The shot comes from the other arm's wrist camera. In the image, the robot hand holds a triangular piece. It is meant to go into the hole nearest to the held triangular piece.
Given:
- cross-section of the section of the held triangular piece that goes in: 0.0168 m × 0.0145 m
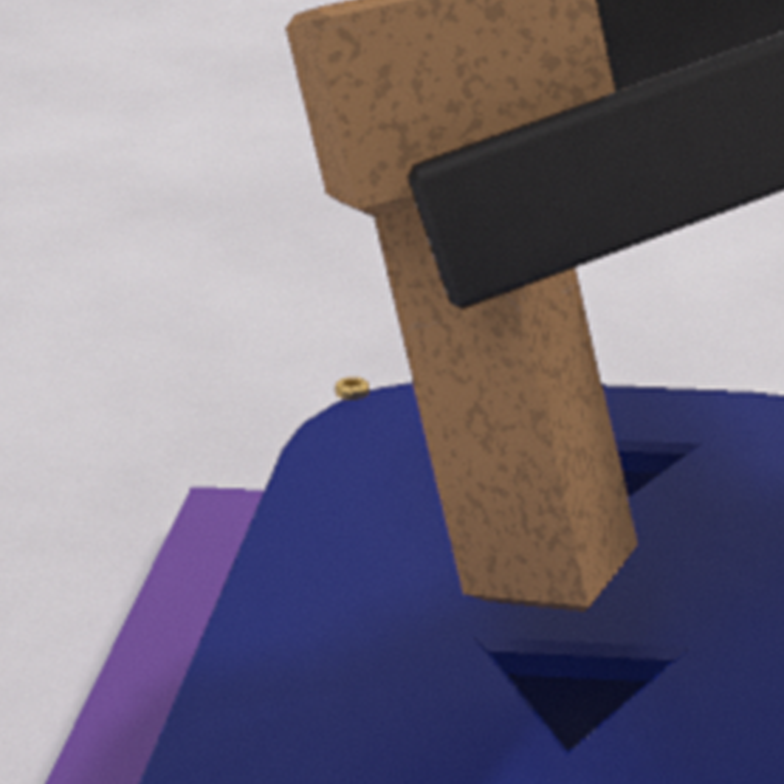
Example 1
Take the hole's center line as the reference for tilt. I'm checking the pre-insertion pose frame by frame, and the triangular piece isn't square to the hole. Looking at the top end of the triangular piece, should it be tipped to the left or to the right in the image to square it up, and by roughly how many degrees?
To the right, about 13.2°
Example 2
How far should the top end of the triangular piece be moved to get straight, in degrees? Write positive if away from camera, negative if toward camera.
-15.7°
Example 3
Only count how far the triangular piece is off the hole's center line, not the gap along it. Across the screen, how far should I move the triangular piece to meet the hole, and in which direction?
1.1 mm to the right
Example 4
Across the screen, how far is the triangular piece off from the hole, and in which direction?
1.1 mm to the left
